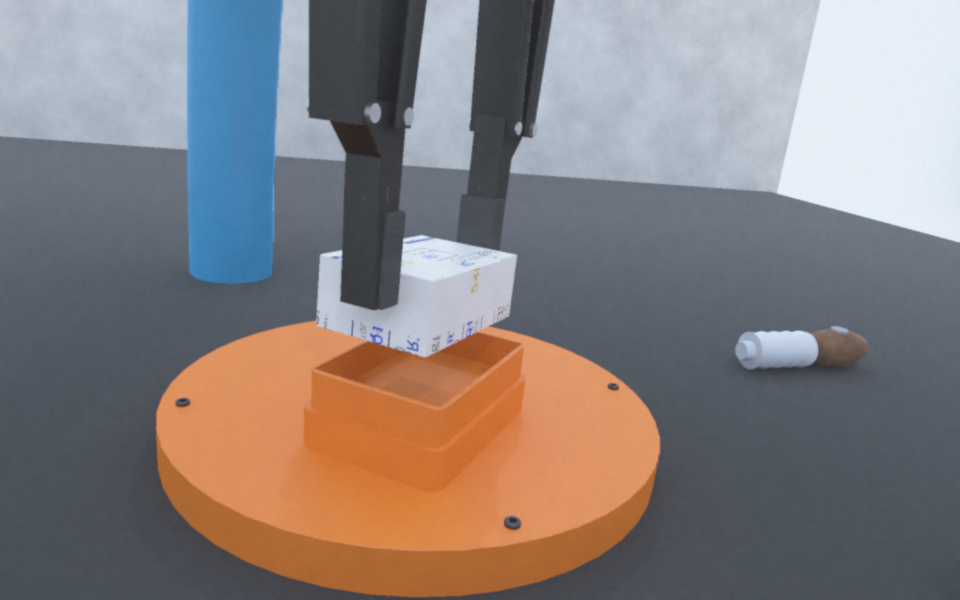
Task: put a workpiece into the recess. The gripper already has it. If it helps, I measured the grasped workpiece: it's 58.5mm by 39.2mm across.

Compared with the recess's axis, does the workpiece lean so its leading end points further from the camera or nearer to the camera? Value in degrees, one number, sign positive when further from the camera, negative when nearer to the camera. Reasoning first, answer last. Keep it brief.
If it were straight, the workpiece would be seen about 71° from end-on
It's seen about 73° from end-on
Its back end leans 73 - 71 = 2° further from the camera, so its leading end points nearer to the camera
Final answer: -2
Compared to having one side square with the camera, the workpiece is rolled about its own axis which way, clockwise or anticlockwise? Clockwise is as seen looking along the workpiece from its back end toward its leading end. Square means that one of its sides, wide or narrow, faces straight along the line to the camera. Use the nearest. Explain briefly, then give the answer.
Across its leading end, its midline runs from (371, 308) to (472, 334)
Square to the camera, that would run from (360, 315) to (478, 326)
So it's rolled about 30° clockwise
Final answer: clockwise
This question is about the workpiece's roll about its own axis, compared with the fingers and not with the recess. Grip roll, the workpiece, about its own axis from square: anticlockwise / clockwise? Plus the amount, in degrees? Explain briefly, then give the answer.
Across its leading end, its midline runs from (371, 308) to (472, 334)
Square in the fingers, that would run from (371, 308) to (472, 334)
So it's rolled about 0°
Final answer: 0 degrees
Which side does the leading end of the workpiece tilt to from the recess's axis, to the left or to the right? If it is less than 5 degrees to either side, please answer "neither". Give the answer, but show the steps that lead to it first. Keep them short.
Leading end at (420, 321)
20 mm back along its center line: (425, 262)
If it were straight, that would be at (424, 263)
The difference has a component of 1.3 px to the right
At about 3.09 px/mm, that's 1.3 / 3.09 = 0.4 mm
Its back end leans asin(0.4 / 20) = 1° that way, so its leading end points to the left
Final answer: neither
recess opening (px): (426, 354)
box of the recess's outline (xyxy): [313, 316, 522, 407]
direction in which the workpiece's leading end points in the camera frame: [-0.12, 0.96, 0.26]
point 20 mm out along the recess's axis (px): (431, 299)
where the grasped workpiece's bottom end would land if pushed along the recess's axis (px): (417, 356)
